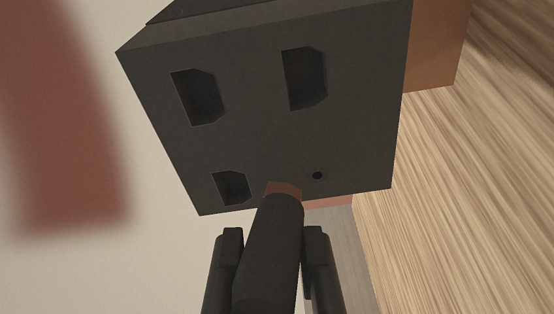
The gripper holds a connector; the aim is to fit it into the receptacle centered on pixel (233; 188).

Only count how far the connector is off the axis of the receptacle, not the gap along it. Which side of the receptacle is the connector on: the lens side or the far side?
the lens side
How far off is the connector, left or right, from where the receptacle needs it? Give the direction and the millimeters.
22.9 mm right
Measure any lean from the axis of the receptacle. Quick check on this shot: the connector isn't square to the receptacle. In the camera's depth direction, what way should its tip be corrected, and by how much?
Toward the camera, 8°
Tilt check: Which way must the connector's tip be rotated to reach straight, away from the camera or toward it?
The tip must be rotated 8° toward the camera.
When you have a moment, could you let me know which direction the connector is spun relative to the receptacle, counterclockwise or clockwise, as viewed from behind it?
Clockwise
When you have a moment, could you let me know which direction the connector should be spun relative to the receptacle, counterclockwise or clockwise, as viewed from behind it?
Counterclockwise
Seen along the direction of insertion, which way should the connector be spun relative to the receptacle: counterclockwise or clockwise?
It should be spun counterclockwise.
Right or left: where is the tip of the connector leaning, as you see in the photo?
right
